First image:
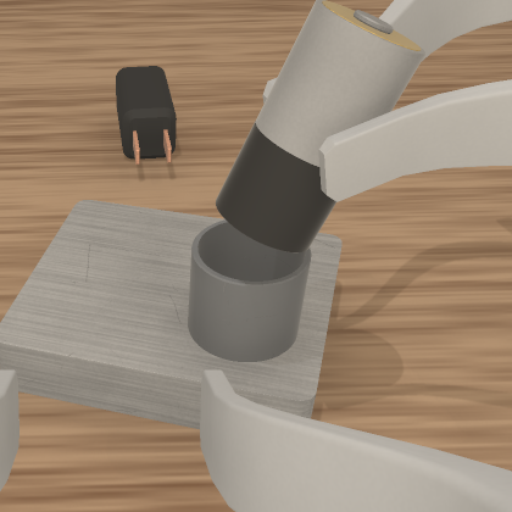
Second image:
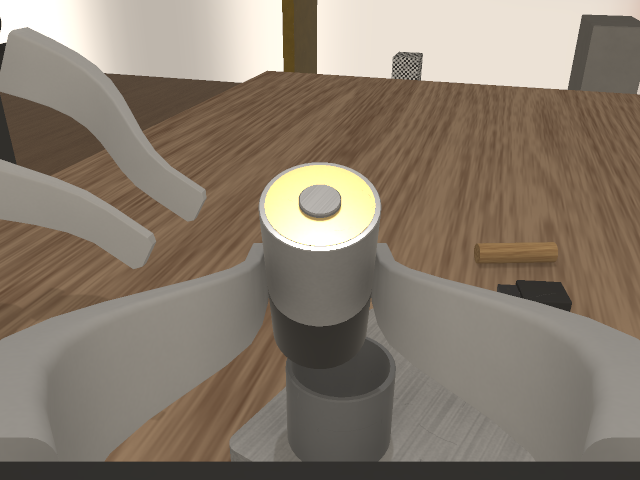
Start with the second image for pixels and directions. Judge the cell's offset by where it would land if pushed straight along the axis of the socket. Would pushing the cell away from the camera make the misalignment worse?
Yes
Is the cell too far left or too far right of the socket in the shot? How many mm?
Left, 6 mm
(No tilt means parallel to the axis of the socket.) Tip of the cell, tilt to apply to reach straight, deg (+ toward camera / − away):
24°
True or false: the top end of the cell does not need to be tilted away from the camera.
False
